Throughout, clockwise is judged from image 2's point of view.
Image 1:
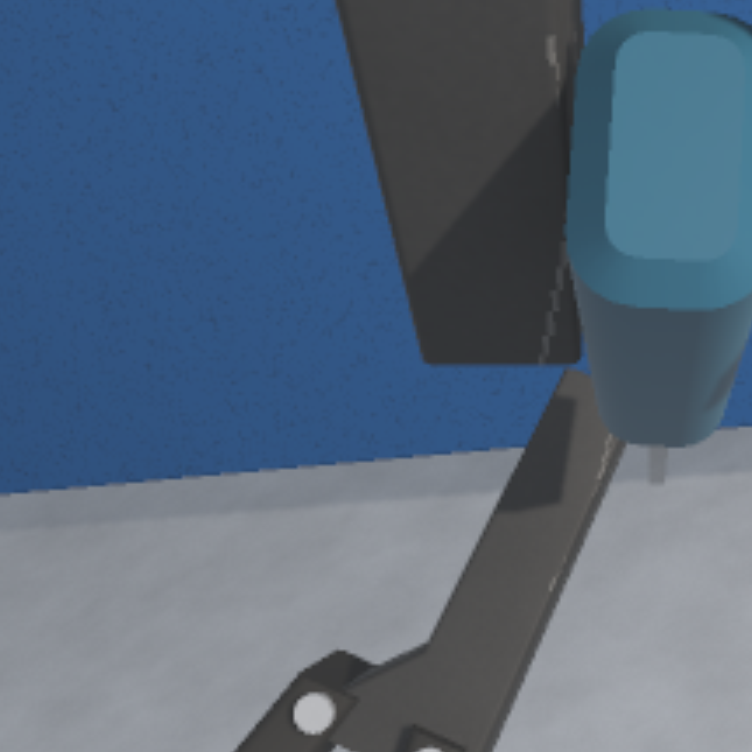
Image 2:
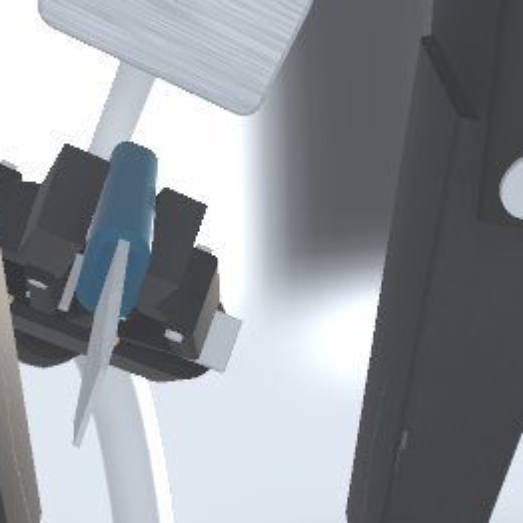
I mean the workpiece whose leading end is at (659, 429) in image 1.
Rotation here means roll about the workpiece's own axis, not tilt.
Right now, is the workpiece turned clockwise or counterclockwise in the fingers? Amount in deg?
Counterclockwise, 3°
